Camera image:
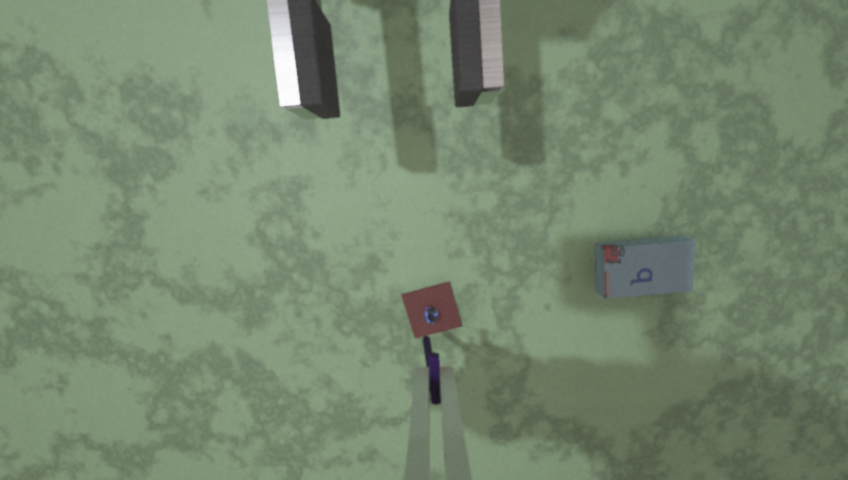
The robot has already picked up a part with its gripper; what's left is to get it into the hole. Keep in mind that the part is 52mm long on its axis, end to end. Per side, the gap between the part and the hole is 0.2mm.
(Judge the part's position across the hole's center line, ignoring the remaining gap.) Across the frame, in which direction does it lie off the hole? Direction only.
left

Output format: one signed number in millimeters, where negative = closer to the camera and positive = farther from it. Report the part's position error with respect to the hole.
3.3

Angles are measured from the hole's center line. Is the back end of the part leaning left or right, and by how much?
Right, 5°

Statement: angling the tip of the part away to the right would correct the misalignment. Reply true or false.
true
